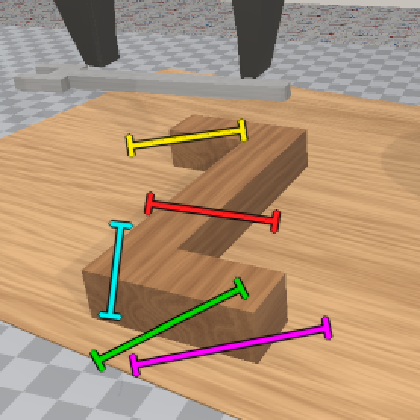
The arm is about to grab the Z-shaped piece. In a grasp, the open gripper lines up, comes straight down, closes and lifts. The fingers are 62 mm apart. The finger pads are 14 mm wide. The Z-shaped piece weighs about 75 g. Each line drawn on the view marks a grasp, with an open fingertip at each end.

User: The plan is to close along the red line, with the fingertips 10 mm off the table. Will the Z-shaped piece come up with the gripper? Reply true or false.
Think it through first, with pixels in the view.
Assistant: Open fingertips: [149, 203] and [275, 221]
Way in: clear.
The fingers overlap it by 12 mm from their tips.
Width at the pads: 24 mm
Once gripped, the pads press on it head-on.
Weight: about 75 g
Center of mass: [217, 207], 3 mm horizontally from the middle of where it's gripped
The pads can hold that.
Answer: true
